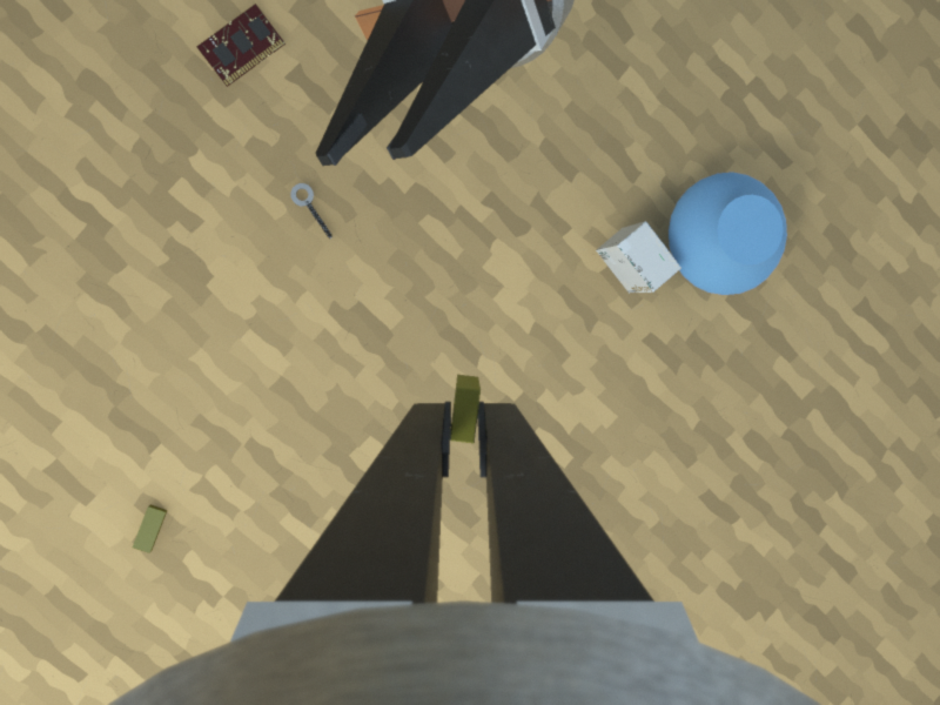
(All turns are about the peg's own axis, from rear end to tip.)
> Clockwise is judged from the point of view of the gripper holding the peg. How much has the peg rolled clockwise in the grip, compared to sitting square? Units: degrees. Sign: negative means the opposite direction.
7

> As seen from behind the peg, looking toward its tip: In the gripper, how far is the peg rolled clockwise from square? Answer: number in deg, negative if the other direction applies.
7

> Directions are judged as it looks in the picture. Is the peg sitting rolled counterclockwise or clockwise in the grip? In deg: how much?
clockwise, 7 degrees

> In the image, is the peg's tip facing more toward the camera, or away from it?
away
